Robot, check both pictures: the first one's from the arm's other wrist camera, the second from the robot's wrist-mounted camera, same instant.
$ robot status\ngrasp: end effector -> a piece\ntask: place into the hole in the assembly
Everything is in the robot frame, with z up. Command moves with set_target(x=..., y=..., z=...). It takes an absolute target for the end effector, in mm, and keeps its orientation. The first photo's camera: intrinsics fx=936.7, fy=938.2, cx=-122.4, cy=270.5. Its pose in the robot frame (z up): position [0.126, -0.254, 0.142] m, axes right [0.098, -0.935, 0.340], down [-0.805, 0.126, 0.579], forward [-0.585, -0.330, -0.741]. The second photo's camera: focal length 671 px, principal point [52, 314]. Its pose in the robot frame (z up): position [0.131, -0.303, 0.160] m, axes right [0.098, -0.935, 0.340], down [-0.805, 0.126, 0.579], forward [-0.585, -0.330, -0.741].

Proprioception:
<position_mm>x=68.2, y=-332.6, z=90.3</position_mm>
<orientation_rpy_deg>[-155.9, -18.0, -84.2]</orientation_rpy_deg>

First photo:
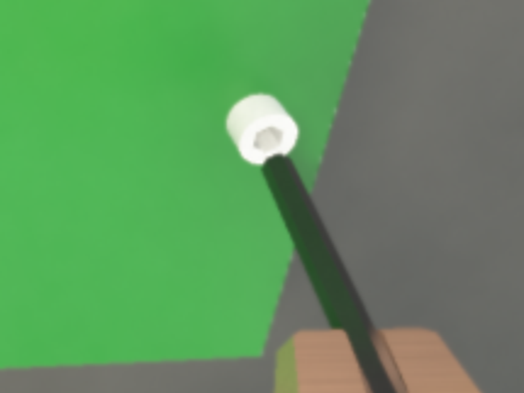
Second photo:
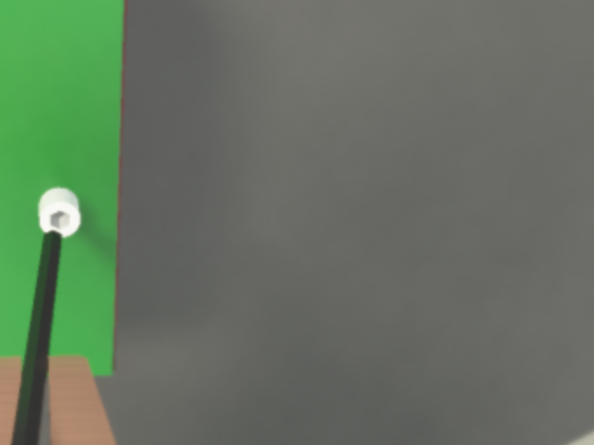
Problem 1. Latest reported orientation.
[-155.9, -18.0, -84.2]

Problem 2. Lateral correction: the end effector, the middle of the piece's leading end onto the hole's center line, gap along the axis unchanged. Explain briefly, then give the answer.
Now at x=68.2, y=-332.6, z=90.3
Move by x=-0.2, y=-1.5, z=0.5
x: 68.2 - 0.2 = 68.0
y: -332.6 - 1.5 = -334.1
z: 90.3 + 0.5 = 90.8
=> set_target(x=68.0, y=-334.1, z=90.8)
